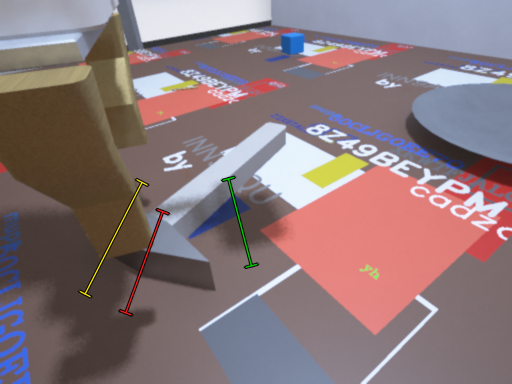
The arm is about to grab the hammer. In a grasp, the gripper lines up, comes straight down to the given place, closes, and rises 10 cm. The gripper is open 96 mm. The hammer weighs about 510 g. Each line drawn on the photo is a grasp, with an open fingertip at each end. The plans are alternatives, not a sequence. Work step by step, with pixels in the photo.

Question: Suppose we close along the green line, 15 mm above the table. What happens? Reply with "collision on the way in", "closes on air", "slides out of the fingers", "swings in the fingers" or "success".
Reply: Open fingertips: (228, 178) and (251, 265)
Way in: a finger hits the hammer at (214, 175).
Answer: collision on the way in

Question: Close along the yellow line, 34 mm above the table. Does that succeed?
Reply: Open fingertips: (142, 182) and (85, 294)
Way in: clear.
Between the pads: nothing. They close 7 mm short of it.
Answer: No
